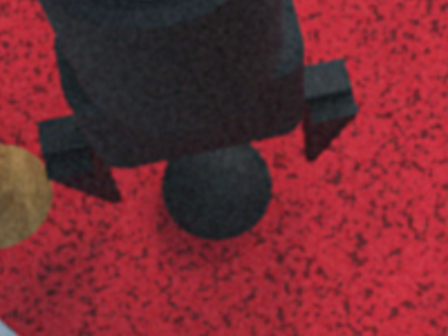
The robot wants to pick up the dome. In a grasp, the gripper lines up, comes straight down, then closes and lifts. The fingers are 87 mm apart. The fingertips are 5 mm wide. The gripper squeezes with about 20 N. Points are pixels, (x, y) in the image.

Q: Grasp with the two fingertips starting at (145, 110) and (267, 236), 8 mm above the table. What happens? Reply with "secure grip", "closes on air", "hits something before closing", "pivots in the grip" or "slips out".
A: secure grip
